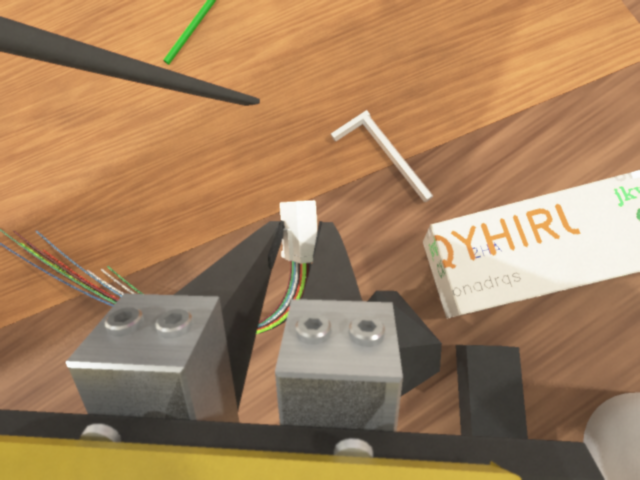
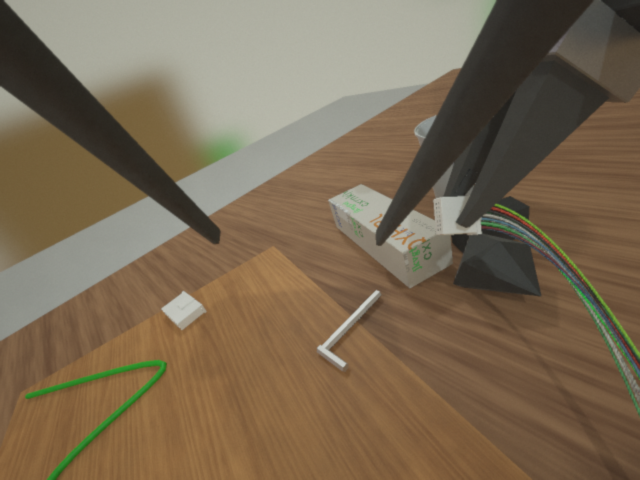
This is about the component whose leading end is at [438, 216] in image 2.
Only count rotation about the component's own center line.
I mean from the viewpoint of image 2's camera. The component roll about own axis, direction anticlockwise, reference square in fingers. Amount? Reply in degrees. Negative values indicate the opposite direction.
28.0
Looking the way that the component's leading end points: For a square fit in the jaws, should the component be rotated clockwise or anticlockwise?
anticlockwise
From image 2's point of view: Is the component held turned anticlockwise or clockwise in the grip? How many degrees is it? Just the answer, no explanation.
28.0° anticlockwise
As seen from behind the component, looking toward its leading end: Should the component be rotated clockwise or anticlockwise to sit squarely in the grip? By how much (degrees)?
28.0° anticlockwise
